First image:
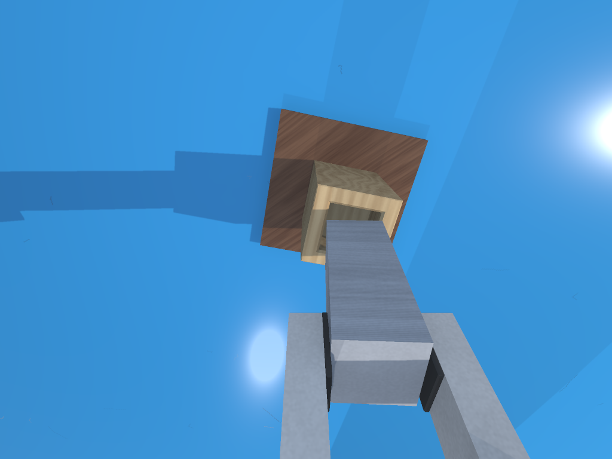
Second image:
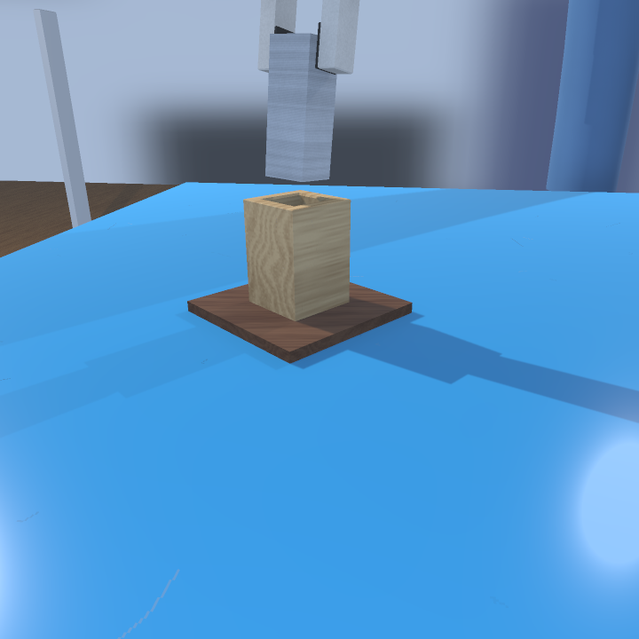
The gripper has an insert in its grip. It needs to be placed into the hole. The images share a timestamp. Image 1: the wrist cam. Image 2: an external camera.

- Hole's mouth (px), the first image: (349, 232)
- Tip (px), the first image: (352, 244)
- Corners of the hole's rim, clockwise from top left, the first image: (330, 203), (382, 213), (367, 259), (318, 250)
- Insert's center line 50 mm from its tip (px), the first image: (371, 346)
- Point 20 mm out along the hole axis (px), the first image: (356, 254)
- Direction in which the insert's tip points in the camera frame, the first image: [0.04, -0.46, 0.89]
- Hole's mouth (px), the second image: (296, 199)
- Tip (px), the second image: (297, 177)
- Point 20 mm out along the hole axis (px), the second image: (295, 154)
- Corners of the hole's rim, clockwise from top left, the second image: (263, 199), (299, 193), (330, 199), (294, 205)
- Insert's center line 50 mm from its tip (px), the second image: (304, 57)
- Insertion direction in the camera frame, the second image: [0.01, 0.92, 0.39]
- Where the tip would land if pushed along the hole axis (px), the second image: (298, 198)
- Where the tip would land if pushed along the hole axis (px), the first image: (349, 234)
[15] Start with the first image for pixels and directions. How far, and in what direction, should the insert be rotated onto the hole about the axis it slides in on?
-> 11 degrees clockwise
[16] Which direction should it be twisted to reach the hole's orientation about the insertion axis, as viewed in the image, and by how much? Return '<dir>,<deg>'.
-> clockwise,11
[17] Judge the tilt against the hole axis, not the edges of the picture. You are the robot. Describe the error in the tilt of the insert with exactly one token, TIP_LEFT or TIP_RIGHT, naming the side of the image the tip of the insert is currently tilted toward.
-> TIP_RIGHT
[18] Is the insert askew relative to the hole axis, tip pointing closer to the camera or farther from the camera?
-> Closer
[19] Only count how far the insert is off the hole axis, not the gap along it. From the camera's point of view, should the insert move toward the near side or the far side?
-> Toward the near side.
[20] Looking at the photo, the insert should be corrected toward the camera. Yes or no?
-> Yes
